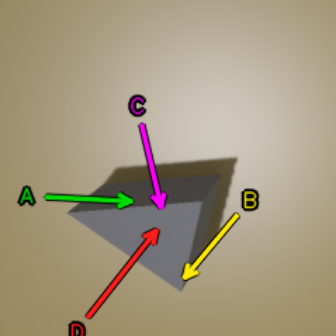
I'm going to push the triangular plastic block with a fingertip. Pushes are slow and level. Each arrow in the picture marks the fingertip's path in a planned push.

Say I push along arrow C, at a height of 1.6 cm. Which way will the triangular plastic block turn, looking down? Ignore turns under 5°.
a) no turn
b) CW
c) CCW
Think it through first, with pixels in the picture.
The push goes from (141, 125) to (161, 206).
In the picture, it goes mostly down.
The center of mass is at (163, 220).
The push's line passes through the center of mass.
Pushing down, through the center of mass, slides it with almost no turn.
Answer: a
